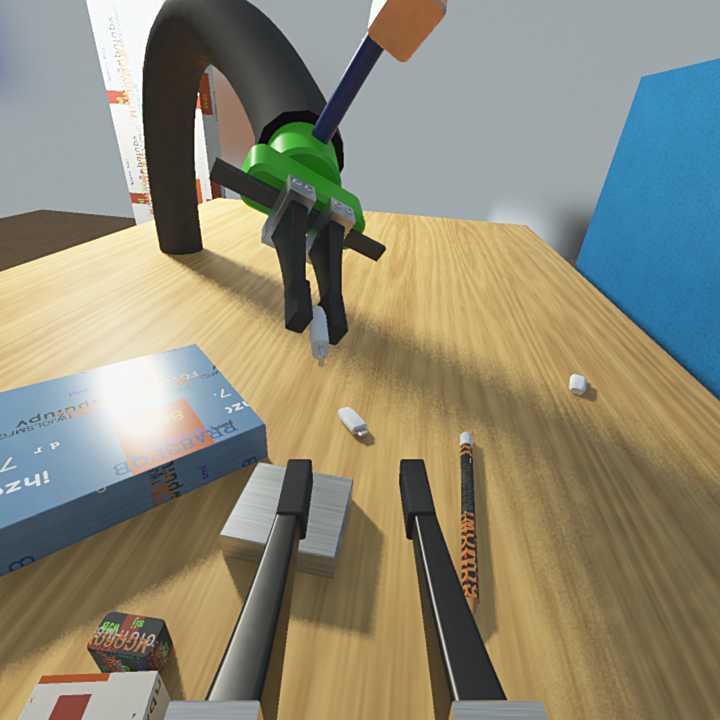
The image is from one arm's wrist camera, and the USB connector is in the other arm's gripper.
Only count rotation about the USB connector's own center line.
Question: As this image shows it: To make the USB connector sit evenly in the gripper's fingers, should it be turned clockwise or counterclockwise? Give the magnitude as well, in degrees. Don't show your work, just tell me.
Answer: 28° clockwise
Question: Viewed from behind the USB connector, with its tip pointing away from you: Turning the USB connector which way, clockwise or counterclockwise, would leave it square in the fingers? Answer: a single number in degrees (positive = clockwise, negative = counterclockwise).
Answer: -28
